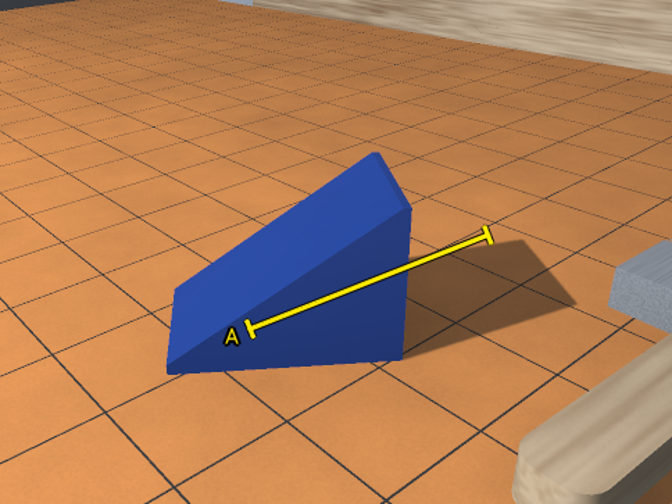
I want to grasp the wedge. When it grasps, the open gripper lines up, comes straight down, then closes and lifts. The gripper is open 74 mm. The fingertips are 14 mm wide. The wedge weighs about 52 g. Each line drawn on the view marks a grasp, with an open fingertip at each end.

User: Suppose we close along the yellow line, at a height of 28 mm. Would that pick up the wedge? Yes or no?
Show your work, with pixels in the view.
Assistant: Open fingertips: (250, 328) and (487, 235)
Way in: clear.
The fingers overlap it by 16 mm from their tips.
They meet a corner or a slope.
That's too steep for friction to hold.
Answer: No
